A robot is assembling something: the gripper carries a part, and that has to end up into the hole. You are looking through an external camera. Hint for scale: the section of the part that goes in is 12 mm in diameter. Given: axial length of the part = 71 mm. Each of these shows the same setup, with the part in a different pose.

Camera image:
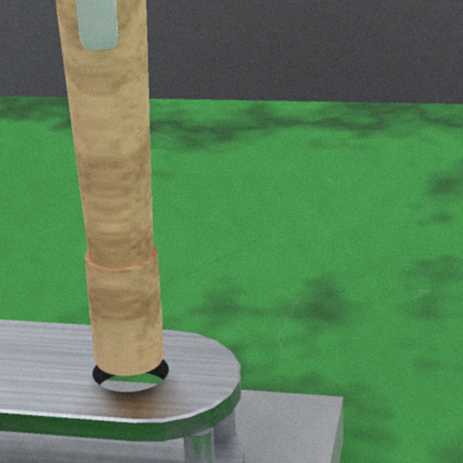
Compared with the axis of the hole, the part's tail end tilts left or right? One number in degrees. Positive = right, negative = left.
0
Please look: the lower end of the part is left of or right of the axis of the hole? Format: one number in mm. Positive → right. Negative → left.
0.0
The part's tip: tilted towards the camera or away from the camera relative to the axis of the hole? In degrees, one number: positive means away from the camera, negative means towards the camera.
0
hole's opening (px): (130, 371)

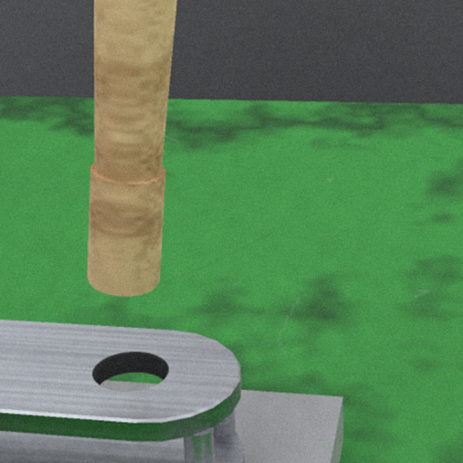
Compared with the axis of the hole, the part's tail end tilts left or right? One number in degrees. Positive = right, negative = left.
6
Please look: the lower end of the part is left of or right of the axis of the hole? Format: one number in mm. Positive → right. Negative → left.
0.0
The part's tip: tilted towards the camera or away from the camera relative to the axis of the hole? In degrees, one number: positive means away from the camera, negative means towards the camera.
0
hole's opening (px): (130, 371)

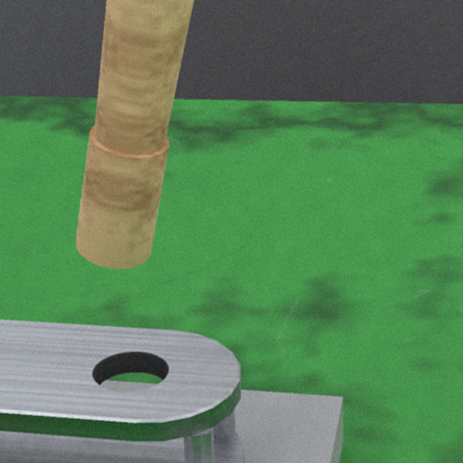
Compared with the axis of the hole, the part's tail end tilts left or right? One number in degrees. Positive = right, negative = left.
11
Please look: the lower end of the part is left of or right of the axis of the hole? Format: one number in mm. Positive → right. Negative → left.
-1.3
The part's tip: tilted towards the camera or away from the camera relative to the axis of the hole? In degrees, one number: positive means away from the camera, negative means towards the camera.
7
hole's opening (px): (130, 371)

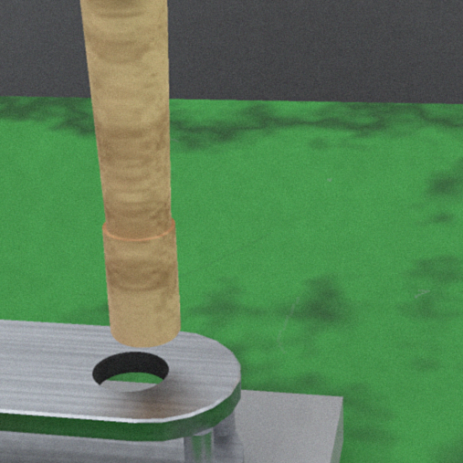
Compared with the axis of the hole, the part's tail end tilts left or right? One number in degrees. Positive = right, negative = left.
0
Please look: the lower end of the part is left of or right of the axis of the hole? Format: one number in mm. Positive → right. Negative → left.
3.1
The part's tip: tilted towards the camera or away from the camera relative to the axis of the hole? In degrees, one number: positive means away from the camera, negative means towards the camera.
0
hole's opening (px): (130, 371)

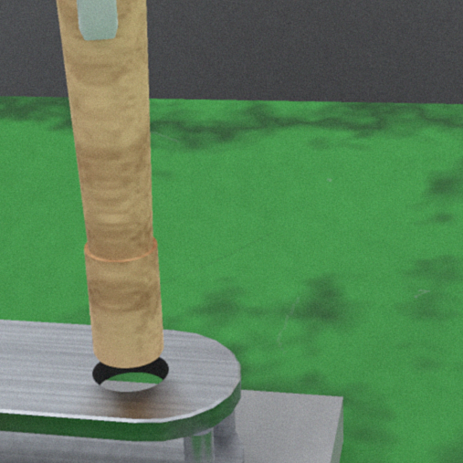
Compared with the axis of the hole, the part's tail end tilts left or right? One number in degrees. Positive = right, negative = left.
0
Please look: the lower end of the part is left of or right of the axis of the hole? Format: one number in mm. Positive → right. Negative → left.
0.0
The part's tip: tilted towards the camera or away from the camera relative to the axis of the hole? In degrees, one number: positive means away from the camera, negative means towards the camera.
0
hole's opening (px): (130, 371)

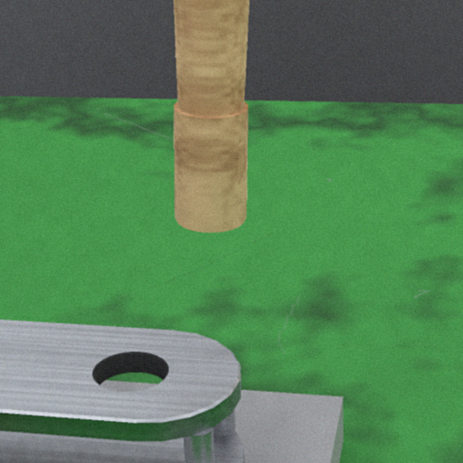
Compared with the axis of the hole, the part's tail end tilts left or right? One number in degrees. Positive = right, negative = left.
3
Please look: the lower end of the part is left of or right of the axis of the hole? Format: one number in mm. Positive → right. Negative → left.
15.1
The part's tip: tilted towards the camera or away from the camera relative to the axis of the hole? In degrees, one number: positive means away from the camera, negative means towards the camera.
-2
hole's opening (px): (130, 371)

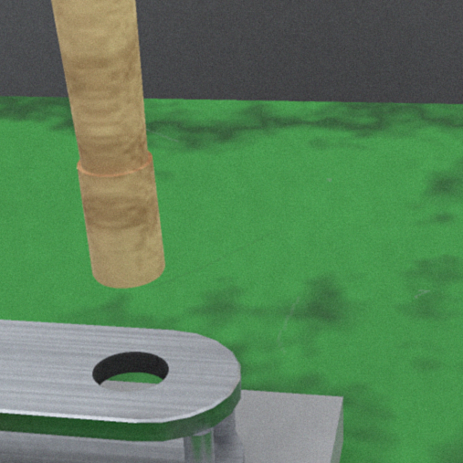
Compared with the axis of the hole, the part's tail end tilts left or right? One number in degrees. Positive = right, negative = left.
-3
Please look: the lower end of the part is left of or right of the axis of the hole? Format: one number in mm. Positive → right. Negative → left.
1.1
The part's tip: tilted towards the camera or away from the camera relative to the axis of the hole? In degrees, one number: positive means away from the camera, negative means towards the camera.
1
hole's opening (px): (130, 371)

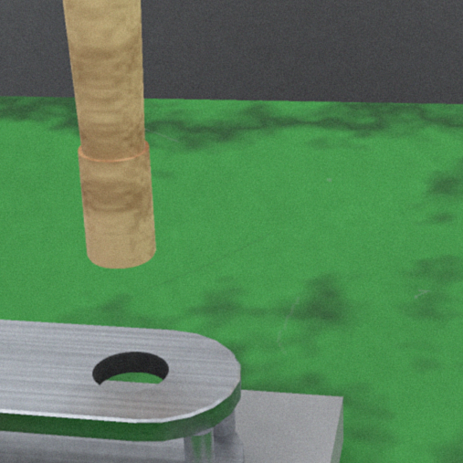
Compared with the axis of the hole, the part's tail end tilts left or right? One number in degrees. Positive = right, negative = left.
0
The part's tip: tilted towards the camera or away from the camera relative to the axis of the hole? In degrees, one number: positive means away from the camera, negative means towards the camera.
0
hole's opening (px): (130, 371)
